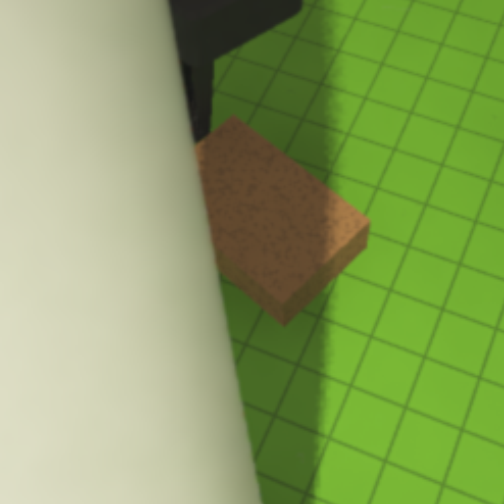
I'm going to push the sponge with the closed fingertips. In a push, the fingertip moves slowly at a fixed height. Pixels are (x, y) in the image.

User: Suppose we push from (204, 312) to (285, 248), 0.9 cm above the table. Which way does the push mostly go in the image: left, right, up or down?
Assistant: right

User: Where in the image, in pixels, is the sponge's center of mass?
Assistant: (258, 217)

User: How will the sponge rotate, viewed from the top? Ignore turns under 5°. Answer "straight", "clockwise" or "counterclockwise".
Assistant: counterclockwise
